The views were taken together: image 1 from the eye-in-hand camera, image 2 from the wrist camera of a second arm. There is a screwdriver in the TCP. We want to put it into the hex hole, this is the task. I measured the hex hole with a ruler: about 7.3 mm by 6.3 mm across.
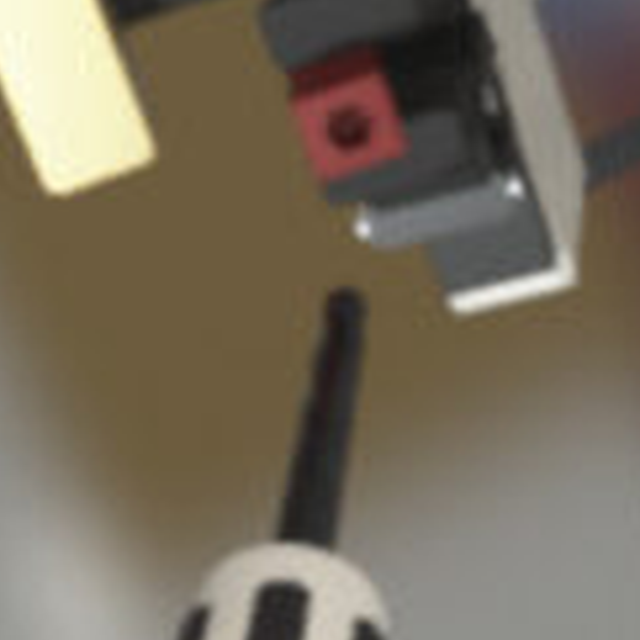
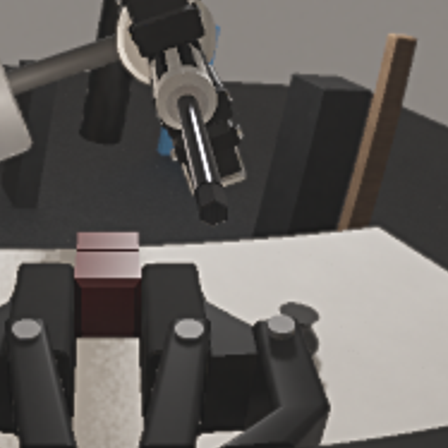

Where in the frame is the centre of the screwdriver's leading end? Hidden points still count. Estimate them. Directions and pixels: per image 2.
(214, 214)
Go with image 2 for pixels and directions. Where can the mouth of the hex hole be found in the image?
(107, 260)
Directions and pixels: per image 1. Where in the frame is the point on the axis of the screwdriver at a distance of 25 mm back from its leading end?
(331, 392)
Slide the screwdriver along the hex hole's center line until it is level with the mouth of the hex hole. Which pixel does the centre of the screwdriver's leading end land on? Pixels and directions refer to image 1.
(344, 294)
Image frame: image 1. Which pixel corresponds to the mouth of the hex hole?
(349, 128)
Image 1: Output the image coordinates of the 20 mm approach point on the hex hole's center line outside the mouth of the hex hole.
(358, 171)
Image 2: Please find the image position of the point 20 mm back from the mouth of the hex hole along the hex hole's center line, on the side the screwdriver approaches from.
(107, 226)
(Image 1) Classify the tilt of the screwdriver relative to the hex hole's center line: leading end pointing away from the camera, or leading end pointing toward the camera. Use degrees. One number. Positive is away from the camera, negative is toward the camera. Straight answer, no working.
-3
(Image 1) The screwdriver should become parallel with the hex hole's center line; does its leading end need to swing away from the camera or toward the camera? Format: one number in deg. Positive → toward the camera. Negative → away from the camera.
-3
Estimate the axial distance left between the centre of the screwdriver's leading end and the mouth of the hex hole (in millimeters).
4
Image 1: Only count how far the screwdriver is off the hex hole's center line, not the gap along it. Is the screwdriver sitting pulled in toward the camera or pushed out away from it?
Pushed out away from the camera, 24 mm.
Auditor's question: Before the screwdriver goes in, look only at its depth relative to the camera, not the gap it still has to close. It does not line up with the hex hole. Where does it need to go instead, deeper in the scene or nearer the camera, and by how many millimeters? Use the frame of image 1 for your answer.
Nearer the camera, 24 mm
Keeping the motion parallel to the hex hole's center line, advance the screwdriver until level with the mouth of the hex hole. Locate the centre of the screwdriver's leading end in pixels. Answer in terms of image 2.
(217, 220)
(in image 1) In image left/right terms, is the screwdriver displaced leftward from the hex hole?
Yes
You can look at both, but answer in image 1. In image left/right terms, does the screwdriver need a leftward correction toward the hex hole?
No
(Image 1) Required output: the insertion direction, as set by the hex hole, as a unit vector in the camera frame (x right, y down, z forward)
[-0.02, -0.26, 0.96]
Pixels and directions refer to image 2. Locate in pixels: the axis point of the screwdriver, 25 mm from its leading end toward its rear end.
(202, 166)
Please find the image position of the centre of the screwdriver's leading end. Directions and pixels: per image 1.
(346, 305)
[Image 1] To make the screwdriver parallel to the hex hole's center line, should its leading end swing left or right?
Left
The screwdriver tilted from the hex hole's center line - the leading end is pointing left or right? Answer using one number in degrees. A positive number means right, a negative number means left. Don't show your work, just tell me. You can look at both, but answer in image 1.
8
